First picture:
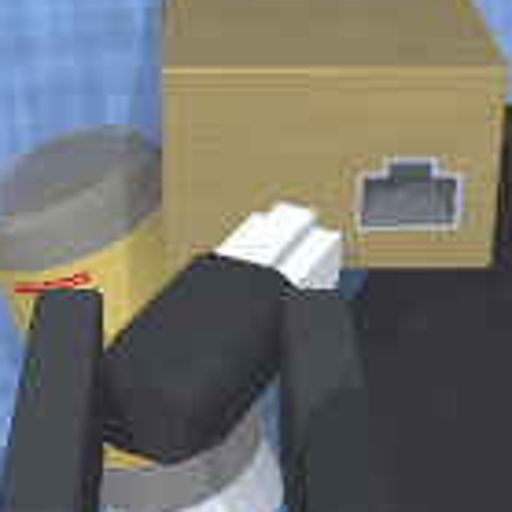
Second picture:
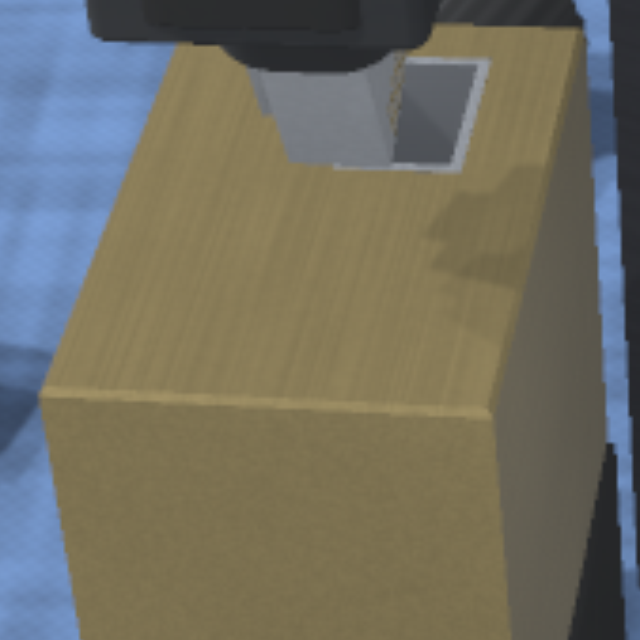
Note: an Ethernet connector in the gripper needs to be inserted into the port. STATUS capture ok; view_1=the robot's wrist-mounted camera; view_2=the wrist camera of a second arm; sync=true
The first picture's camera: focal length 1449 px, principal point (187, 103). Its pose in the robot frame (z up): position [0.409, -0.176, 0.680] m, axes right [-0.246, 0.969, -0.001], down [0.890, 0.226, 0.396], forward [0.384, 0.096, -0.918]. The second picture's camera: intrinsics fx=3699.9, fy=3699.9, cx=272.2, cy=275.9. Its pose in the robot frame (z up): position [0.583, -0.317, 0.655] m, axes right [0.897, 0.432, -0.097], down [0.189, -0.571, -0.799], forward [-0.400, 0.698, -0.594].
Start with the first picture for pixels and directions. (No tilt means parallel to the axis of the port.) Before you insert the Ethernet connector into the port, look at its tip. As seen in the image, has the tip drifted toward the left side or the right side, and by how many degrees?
The right side, 27 degrees

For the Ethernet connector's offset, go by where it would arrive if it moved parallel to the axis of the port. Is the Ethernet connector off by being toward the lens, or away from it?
Toward the lens, 4 mm.

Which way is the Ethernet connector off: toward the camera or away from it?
Toward the camera, 4 mm.

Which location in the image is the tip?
(297, 245)

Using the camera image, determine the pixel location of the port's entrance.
(408, 201)

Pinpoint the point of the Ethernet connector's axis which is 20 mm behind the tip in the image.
(225, 325)

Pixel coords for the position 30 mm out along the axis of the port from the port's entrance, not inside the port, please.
(445, 323)

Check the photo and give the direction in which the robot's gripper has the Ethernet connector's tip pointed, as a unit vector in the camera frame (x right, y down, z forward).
[0.46, -0.37, 0.80]

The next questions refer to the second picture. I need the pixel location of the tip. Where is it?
(352, 87)

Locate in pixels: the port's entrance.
(413, 113)

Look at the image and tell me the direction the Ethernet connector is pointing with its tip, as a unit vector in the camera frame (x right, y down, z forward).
[0.15, 0.43, 0.89]

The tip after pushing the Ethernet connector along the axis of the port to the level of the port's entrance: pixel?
(368, 245)

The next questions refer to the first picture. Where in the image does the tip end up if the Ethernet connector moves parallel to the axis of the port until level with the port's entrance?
(290, 198)
